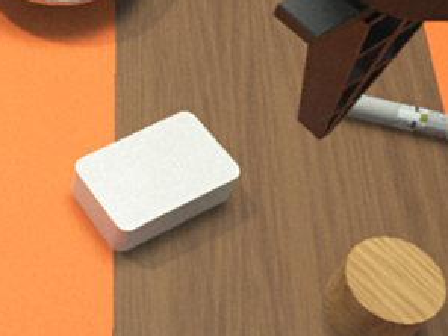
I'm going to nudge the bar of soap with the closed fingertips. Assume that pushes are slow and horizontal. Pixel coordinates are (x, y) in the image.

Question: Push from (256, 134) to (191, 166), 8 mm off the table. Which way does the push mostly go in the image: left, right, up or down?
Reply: left

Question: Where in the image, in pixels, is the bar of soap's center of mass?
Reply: (153, 180)

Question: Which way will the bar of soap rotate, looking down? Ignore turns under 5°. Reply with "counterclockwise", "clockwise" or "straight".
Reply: straight
